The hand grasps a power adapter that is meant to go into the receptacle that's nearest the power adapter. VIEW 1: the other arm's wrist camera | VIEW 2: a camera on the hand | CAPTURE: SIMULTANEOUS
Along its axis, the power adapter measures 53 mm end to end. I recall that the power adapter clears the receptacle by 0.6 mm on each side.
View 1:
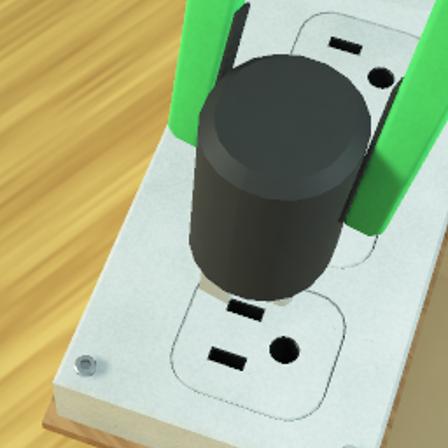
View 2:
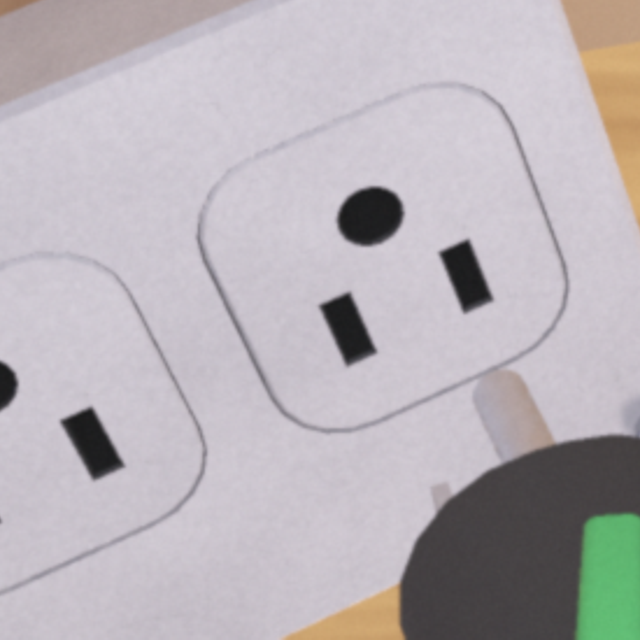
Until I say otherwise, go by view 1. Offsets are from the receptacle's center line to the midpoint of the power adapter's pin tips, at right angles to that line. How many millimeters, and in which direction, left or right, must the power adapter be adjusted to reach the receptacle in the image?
3.4 mm, right

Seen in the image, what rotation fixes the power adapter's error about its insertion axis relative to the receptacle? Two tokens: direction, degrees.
anticlockwise 11

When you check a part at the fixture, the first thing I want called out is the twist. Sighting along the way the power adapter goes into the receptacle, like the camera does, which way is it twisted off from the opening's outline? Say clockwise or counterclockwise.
clockwise

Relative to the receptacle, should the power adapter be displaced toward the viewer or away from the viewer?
Away from the viewer

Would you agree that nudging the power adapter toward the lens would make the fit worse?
Yes

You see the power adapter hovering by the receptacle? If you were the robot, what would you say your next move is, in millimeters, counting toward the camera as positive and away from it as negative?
-2.1 mm
